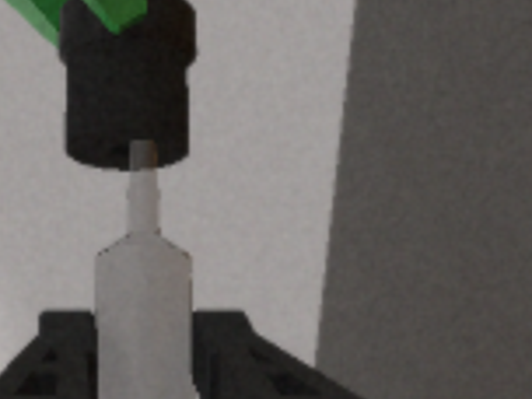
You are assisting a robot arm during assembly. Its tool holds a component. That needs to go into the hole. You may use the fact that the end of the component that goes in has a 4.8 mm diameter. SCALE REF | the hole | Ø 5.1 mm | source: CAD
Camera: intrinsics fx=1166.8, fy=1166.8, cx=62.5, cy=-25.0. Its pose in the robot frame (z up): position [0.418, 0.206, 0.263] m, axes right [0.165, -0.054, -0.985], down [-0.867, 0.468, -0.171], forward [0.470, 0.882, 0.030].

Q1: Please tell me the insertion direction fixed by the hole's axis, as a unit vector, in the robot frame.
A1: [0.99, 0.00, 0.14]
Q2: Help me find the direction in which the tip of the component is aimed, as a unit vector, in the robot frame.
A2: [0.99, 0.00, 0.14]
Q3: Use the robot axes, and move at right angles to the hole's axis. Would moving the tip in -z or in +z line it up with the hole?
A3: +z
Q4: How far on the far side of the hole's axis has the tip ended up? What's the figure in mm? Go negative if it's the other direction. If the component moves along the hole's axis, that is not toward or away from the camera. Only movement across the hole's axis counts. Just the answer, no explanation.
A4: -8.0
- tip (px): (143, 143)
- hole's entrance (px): (126, 150)
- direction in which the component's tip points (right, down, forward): [0.03, -0.88, 0.47]
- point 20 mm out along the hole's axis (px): (126, 283)
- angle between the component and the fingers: 62.0°
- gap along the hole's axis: 1.8 mm
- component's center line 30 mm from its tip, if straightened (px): (143, 358)
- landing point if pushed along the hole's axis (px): (143, 132)
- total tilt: 0.0°
